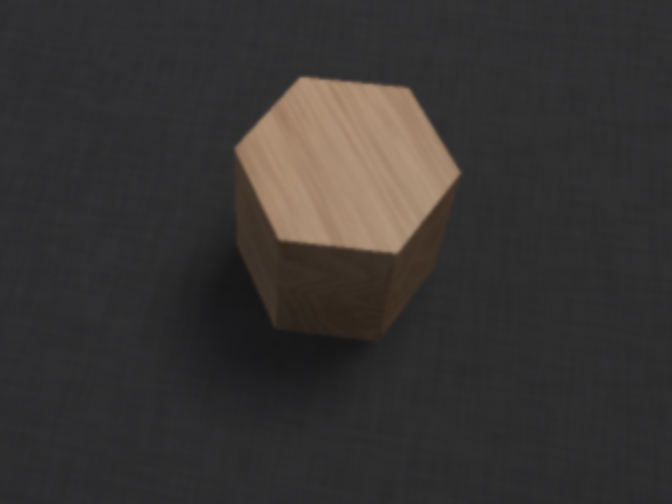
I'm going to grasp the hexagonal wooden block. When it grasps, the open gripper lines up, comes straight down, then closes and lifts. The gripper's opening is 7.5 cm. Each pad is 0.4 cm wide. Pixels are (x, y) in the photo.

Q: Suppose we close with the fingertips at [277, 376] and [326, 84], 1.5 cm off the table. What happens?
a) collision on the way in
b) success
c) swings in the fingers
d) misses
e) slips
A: b
